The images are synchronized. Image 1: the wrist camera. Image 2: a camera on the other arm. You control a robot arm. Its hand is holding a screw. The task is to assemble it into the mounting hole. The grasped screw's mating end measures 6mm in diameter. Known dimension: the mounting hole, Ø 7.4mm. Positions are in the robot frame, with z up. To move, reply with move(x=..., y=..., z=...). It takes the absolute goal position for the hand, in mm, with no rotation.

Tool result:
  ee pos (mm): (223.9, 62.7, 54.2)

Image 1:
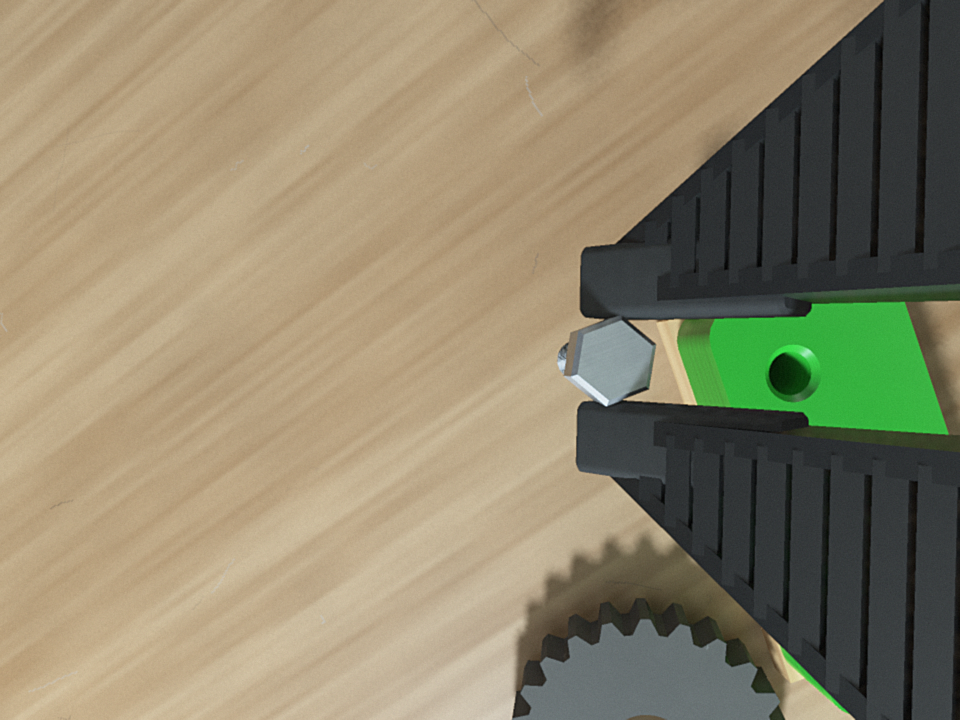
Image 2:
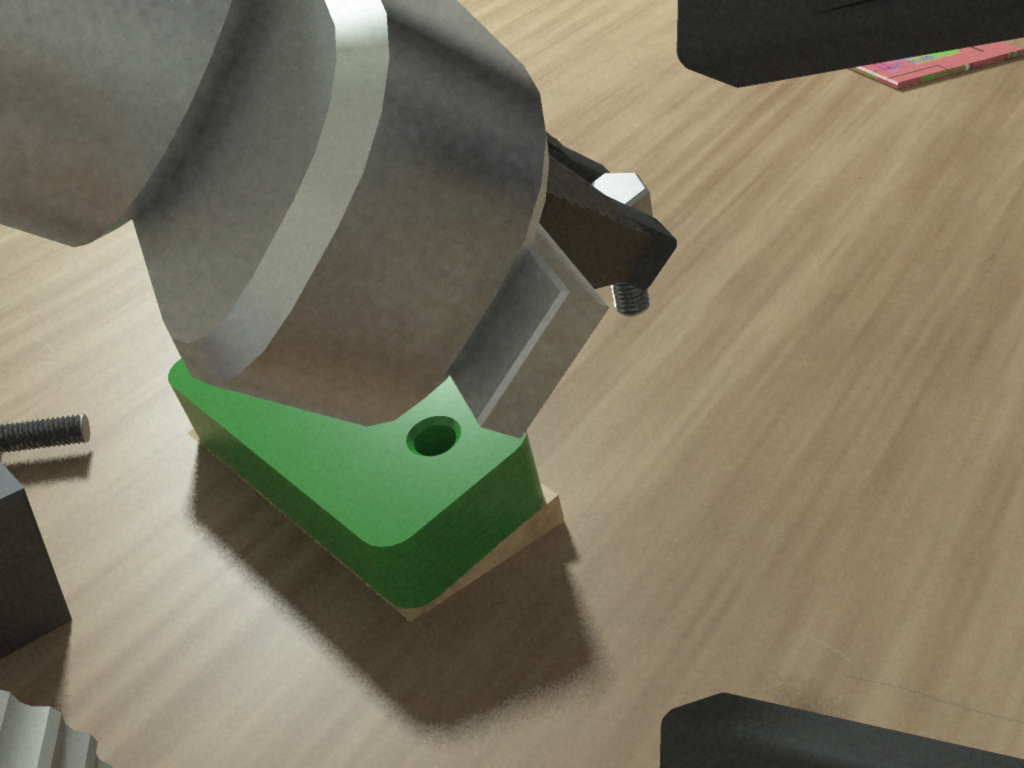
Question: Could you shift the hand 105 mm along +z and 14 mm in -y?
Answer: move(x=223.9, y=48.7, z=159.2)
